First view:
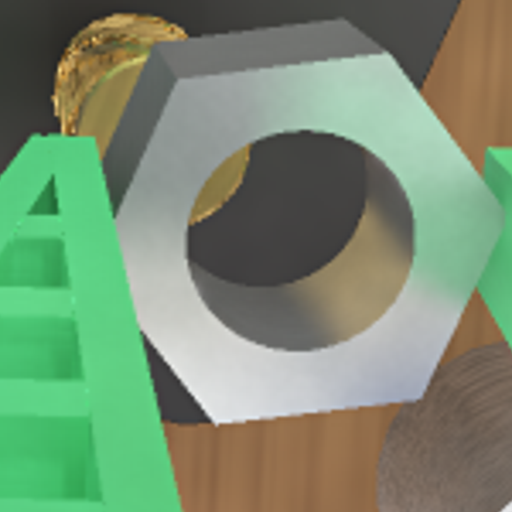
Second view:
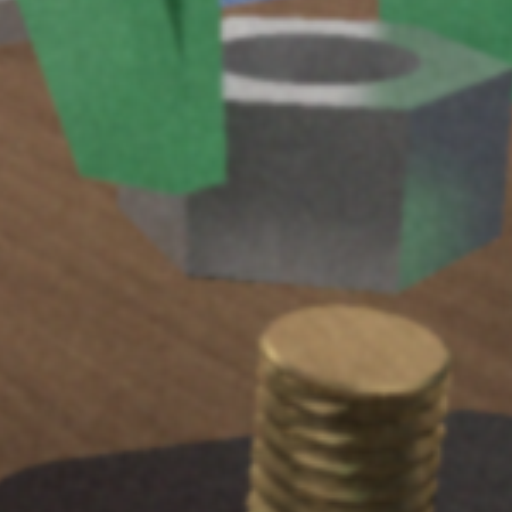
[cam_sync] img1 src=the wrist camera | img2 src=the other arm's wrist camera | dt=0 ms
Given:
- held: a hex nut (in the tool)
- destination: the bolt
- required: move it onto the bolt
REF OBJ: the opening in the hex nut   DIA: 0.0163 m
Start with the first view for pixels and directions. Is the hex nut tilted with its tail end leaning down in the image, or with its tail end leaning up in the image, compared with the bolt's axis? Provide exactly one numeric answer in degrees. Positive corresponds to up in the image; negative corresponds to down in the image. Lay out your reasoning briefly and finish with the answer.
Leading end at (264, 188)
10 mm back along its center line: (290, 226)
If it were straight, that would be at (289, 220)
The difference has a component of 6.0 px down in the image
At about 13.4 px/mm, that's 6.0 / 13.4 = 0.4 mm
Its tail end leans asin(0.4 / 10) = 2° that way, so its leading end points up in the image
=> -2

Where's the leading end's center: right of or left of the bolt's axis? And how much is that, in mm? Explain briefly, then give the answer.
Leading end at (264, 188), bolt at (162, 142)
Gap along the axis ≈ 11.9 mm
Pushed straight on, it lands at (238, 155)
Its miss has a component of 77.1 px right
Scale that way ≈ 11.64 px/mm
Offset = 77.1 / 11.64 = 6.6 mm
=> Right, 6.6 mm

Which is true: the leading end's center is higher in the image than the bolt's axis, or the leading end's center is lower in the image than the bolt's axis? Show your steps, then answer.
Leading end at (264, 188), bolt at (162, 142)
Gap along the axis ≈ 11.9 mm
Pushed straight on, it lands at (238, 155)
Its miss has a component of 12.7 px down in the image
Scale that way ≈ 11.42 px/mm
Offset = 12.7 / 11.42 = 1.1 mm
=> Lower
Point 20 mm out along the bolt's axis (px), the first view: (195, 199)
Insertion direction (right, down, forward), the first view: [0.01, -0.11, 0.99]
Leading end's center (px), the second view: (303, 225)
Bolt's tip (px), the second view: (355, 343)
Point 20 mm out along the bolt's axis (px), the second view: (379, 115)
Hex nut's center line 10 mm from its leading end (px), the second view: (308, 102)
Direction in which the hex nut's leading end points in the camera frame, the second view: [0.02, 0.95, 0.30]
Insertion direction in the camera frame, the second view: [-0.01, 0.94, 0.33]
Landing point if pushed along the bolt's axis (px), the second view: (291, 360)

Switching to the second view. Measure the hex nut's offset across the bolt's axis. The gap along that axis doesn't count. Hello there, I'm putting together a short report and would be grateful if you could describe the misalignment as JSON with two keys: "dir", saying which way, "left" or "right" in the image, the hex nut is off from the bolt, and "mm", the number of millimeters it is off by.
{"dir": "left", "mm": 5.0}
